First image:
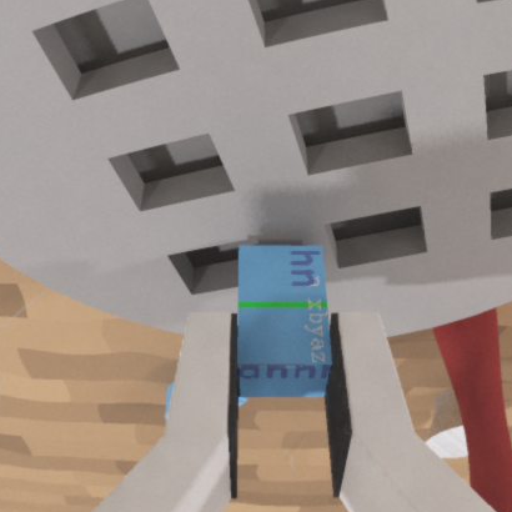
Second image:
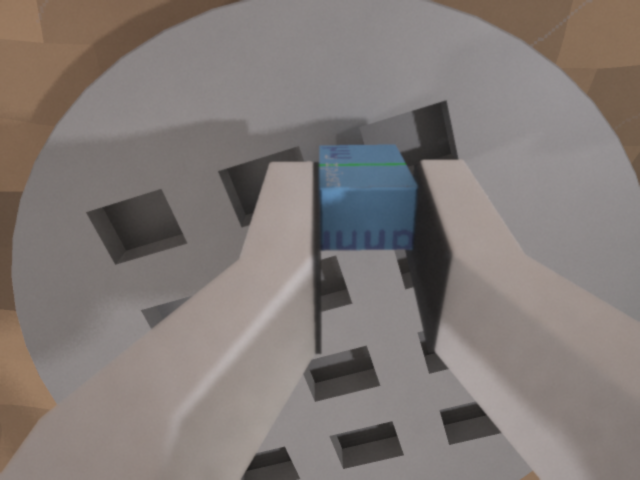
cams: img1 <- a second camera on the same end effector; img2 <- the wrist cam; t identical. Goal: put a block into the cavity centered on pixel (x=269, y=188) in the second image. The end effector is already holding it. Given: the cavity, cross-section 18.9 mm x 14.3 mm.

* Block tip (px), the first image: (279, 262)
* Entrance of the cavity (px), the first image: (377, 238)
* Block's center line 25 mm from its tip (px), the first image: (283, 372)
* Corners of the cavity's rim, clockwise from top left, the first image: (324, 224), (420, 205), (427, 252), (338, 268)
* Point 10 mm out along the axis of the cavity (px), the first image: (384, 278)
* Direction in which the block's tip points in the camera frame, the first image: [0.00, -0.77, 0.63]
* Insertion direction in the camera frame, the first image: [0.00, -0.77, 0.63]
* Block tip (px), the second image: (356, 170)
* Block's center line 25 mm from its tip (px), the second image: (366, 215)
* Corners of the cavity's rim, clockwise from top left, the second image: (217, 171), (298, 145), (318, 204), (241, 227)
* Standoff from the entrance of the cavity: 2.3 mm
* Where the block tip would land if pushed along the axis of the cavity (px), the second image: (356, 167)
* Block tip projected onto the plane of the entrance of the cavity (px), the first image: (279, 253)
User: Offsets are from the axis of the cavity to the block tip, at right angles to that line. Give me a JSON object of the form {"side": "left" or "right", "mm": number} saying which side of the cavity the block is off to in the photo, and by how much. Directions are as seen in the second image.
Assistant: {"side": "right", "mm": 19.2}
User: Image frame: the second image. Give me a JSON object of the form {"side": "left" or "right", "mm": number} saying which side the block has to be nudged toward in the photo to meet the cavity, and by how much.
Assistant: {"side": "left", "mm": 19.2}
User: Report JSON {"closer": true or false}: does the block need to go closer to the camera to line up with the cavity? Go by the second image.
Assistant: {"closer": false}
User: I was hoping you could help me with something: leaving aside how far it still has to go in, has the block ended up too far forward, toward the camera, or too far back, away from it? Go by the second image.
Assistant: forward
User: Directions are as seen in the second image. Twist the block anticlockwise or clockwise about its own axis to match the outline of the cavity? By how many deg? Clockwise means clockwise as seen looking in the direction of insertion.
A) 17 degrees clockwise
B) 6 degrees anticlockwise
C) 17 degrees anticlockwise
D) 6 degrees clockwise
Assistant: C
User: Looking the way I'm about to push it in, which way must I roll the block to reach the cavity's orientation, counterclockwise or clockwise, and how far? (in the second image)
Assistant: Counterclockwise, 17°.
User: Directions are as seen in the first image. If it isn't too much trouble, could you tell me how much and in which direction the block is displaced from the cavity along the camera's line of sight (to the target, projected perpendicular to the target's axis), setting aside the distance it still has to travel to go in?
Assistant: 1.6 mm away from the camera
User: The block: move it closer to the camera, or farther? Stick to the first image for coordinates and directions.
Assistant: Closer
